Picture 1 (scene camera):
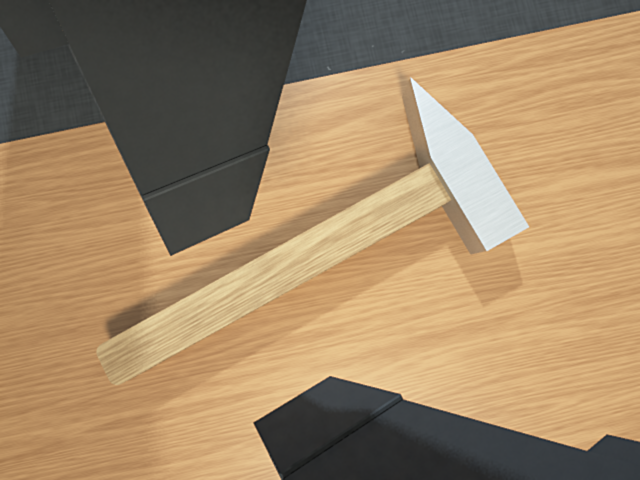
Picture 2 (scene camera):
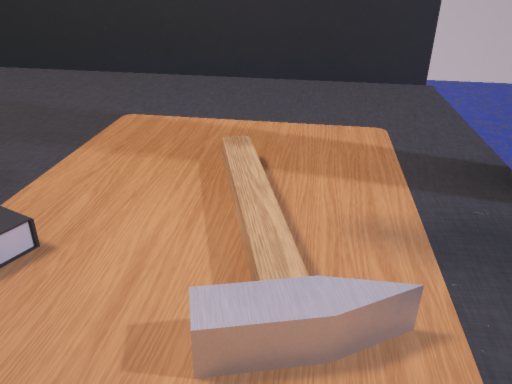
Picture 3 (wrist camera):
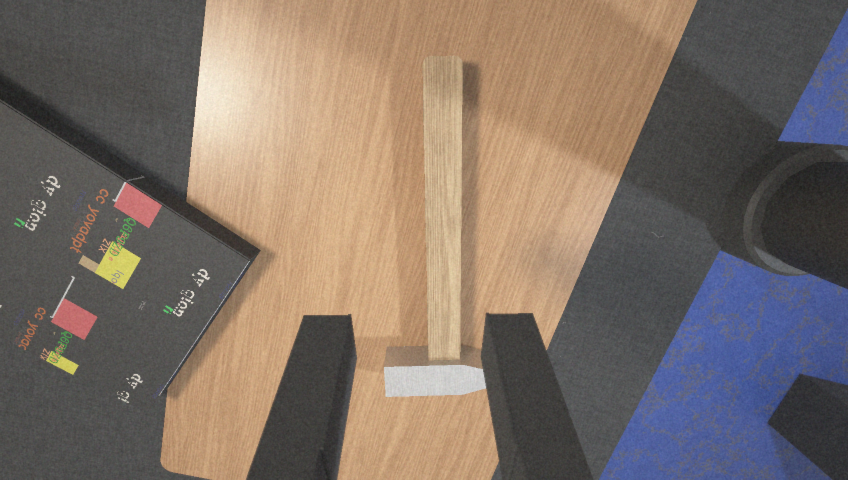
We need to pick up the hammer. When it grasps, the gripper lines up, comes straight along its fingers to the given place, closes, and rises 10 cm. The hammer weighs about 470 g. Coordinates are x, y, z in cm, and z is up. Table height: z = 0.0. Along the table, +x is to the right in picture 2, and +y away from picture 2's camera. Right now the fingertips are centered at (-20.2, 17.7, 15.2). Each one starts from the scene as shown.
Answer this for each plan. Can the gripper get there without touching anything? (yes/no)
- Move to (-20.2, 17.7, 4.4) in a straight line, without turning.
yes
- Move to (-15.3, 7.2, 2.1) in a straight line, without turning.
no
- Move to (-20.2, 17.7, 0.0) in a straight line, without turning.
no
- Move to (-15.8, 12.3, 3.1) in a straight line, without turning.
yes
